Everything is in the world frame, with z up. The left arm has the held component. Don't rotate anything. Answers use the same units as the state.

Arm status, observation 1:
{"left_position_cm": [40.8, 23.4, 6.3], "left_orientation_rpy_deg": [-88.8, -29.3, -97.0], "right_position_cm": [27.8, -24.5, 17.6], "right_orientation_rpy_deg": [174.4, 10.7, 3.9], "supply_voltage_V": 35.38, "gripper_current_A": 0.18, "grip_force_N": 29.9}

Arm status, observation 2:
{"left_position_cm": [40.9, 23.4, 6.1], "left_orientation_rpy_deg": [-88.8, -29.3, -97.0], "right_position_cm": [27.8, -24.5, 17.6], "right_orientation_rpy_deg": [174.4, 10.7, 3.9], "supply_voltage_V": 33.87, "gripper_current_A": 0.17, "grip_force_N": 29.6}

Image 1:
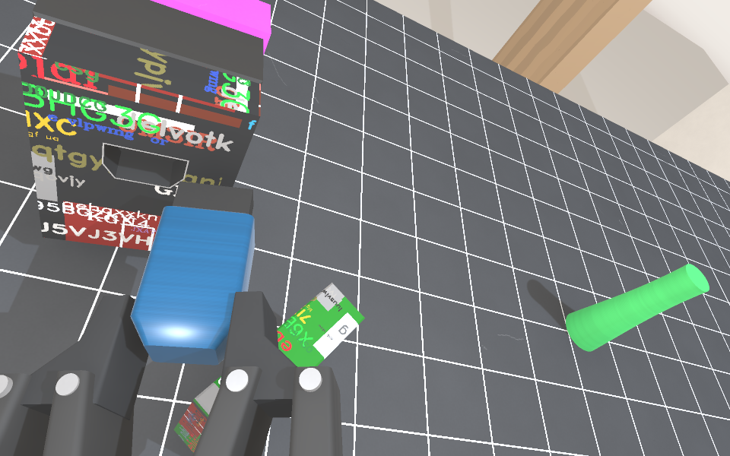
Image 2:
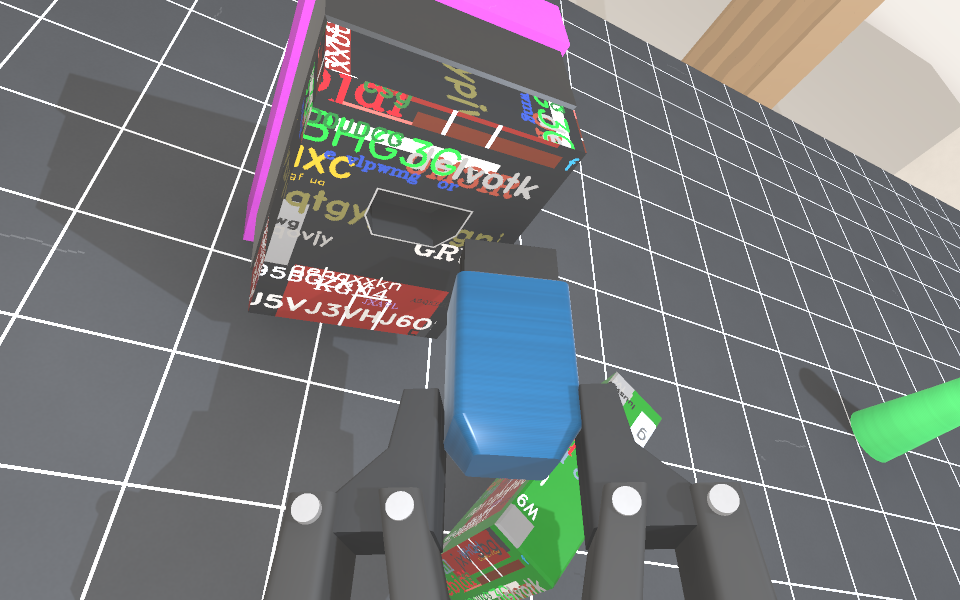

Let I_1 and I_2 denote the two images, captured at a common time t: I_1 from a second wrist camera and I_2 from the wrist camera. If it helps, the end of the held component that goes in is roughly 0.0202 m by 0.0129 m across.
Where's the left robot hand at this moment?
[40.9, 23.4, 6.1]
